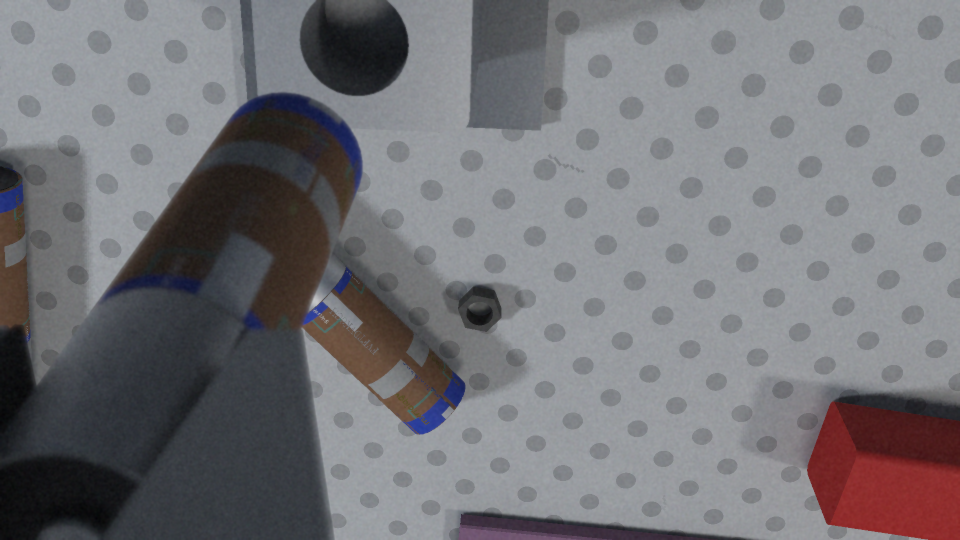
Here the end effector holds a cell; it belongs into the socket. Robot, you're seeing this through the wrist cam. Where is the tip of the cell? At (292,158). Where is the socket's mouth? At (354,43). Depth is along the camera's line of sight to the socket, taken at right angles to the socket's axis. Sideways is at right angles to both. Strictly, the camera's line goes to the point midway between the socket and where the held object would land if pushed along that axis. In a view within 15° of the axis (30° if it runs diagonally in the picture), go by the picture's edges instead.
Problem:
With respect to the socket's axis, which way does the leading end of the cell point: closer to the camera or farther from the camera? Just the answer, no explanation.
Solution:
Closer
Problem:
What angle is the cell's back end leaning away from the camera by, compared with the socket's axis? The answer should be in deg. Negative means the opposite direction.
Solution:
6
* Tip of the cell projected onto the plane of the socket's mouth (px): (360,44)
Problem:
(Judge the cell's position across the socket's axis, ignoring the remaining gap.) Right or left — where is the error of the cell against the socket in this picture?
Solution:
Right
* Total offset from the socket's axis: 1.1 mm
